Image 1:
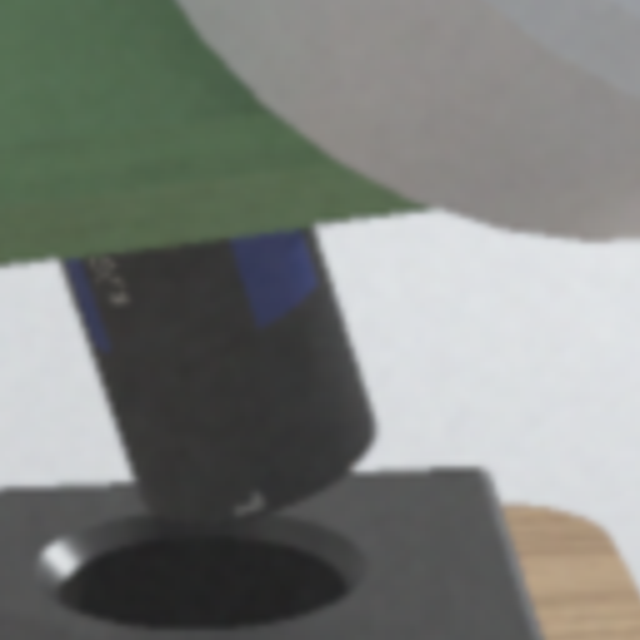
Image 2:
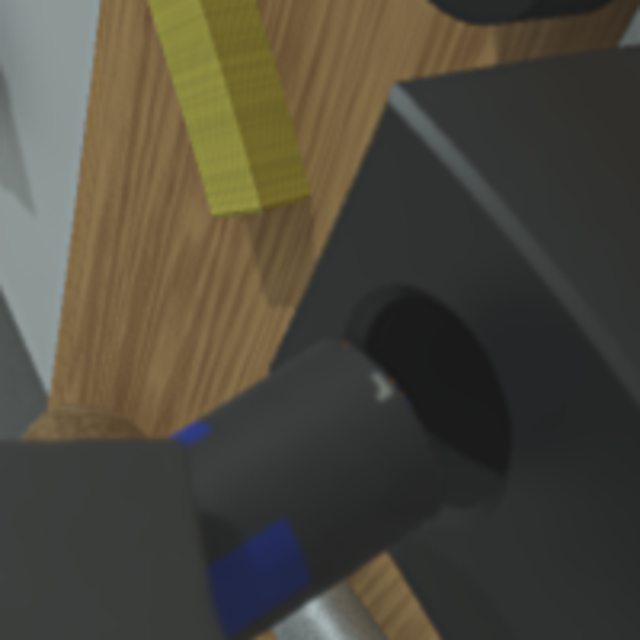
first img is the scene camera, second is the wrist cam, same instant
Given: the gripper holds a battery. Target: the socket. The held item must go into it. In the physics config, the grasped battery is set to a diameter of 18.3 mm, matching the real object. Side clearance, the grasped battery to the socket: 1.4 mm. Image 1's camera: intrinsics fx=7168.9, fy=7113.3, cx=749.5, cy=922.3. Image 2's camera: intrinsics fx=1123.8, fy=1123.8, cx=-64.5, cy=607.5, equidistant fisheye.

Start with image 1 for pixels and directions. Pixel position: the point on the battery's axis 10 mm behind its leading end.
(220, 344)

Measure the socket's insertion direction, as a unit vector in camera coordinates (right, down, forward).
[-0.01, 0.91, 0.42]

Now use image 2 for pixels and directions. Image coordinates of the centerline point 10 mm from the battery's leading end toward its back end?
(289, 488)

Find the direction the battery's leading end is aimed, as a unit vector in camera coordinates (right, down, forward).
[0.85, -0.53, -0.03]

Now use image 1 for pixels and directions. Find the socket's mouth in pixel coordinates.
(201, 568)

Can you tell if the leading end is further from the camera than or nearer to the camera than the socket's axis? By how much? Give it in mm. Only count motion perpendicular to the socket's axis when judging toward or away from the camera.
Nearer, 1.7 mm

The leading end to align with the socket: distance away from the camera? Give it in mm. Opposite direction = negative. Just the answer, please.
1.7

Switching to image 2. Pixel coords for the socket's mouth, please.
(421, 408)

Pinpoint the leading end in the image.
(378, 429)

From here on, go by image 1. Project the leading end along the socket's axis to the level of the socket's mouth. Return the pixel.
(261, 575)

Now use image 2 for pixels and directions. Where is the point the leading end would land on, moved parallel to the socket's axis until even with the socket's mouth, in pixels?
(450, 400)

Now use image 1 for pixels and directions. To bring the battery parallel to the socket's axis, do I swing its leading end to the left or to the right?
Left

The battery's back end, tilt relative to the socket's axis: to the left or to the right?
Left

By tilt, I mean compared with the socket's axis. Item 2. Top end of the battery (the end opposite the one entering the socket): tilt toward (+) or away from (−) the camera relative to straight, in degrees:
6.2°

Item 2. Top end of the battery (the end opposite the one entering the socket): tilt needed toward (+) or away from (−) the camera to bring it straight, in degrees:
-6.2°

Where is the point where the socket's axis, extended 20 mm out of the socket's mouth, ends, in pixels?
(194, 314)

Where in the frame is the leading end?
(258, 462)

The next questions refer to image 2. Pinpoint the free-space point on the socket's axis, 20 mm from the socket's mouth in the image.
(254, 475)

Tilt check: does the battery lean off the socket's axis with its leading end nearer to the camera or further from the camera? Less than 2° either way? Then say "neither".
Nearer

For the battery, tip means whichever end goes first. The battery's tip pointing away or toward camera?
toward
